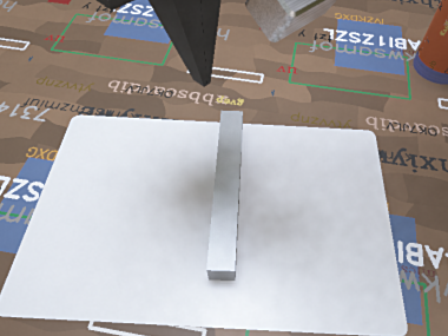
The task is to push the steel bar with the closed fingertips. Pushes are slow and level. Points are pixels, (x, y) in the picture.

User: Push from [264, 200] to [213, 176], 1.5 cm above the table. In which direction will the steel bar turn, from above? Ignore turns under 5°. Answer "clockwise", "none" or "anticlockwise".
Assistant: none
